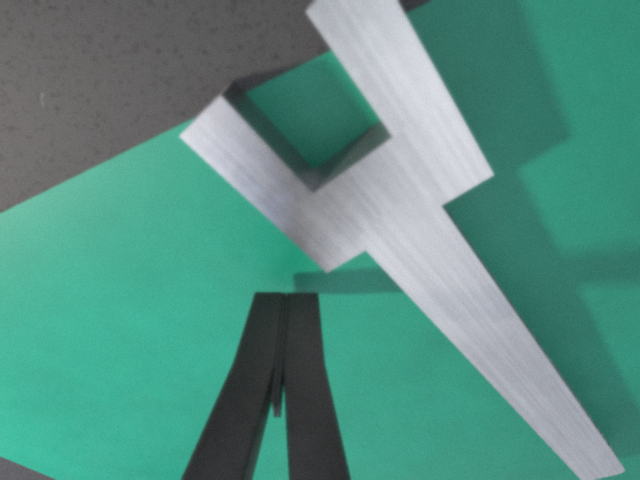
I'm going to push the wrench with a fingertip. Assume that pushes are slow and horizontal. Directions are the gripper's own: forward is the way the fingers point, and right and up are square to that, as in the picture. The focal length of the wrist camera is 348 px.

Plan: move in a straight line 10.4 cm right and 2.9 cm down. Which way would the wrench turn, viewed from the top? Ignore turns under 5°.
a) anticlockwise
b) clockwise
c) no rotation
c

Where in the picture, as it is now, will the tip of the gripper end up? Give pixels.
(550, 354)

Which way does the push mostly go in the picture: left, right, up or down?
right
